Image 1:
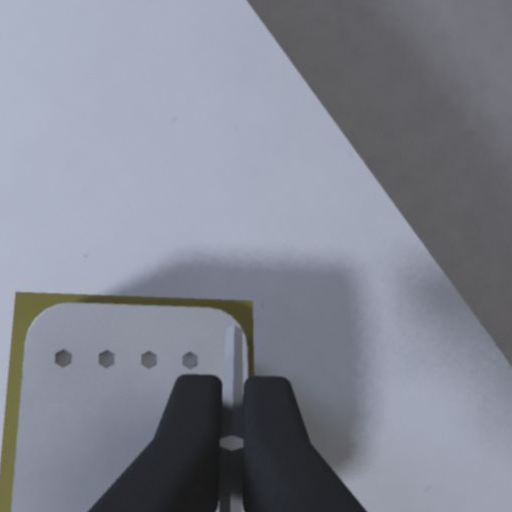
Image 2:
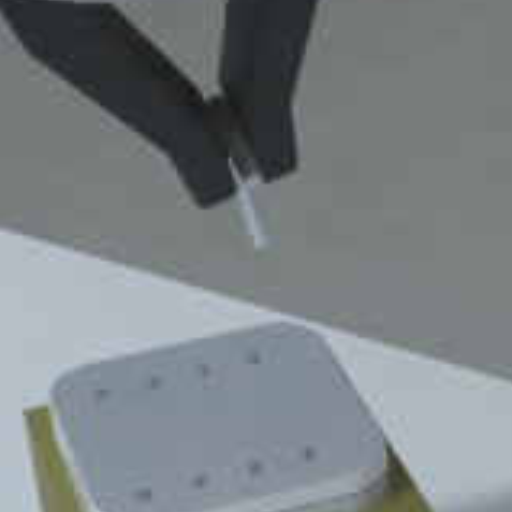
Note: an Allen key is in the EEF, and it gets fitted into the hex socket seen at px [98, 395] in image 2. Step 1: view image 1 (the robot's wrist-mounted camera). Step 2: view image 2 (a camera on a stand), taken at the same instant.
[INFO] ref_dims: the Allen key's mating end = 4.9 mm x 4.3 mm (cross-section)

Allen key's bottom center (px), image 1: [234, 333]
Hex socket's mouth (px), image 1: [63, 358]
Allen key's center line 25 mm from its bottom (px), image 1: [233, 376]
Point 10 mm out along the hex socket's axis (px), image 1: [63, 354]
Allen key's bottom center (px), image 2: [262, 239]
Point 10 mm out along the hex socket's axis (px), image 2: [92, 357]
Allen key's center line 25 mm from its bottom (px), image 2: [244, 185]
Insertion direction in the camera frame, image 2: [0.05, 0.88, 0.47]
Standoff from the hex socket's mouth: 28.2 mm
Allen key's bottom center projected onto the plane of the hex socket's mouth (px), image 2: [275, 345]
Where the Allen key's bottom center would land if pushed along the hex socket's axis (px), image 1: [212, 346]

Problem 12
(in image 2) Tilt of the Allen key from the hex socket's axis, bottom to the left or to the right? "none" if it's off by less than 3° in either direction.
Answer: Right

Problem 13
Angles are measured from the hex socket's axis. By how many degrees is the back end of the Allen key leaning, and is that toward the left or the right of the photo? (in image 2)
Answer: 7.1°, toward the left.

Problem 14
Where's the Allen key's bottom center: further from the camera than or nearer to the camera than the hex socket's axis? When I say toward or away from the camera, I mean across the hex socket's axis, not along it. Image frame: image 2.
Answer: Further

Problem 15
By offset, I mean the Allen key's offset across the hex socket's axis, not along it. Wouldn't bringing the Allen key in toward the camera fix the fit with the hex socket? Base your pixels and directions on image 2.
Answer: Yes

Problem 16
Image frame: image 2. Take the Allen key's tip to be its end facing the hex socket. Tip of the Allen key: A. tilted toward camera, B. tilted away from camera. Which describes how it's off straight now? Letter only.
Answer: B

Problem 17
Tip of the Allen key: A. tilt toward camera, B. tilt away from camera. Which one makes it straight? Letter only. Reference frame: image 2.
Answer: A

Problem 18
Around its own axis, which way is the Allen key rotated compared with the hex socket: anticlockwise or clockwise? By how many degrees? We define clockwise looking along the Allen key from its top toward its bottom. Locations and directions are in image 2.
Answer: 1.9° anticlockwise

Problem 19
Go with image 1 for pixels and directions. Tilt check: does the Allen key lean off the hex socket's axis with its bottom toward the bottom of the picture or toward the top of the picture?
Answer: Up

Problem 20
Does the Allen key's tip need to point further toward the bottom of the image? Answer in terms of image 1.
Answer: Yes

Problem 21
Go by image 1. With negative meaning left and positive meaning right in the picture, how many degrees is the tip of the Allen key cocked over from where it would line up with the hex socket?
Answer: 12.0°

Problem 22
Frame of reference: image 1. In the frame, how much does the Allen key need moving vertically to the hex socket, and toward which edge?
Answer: 4.5 mm, toward the bottom edge
